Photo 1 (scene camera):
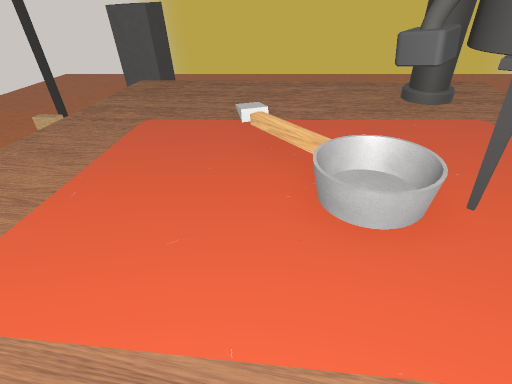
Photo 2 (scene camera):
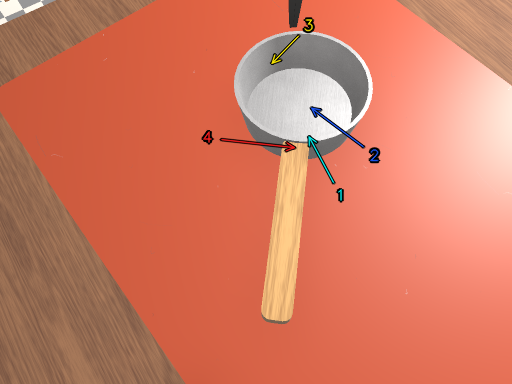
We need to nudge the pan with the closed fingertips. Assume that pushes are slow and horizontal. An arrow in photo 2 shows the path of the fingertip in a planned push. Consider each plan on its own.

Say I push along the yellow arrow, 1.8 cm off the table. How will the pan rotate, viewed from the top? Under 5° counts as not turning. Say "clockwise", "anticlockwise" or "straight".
anticlockwise

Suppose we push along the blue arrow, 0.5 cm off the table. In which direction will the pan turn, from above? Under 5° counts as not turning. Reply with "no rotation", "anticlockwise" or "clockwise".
anticlockwise

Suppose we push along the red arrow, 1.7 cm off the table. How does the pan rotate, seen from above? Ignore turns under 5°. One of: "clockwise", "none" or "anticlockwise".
anticlockwise
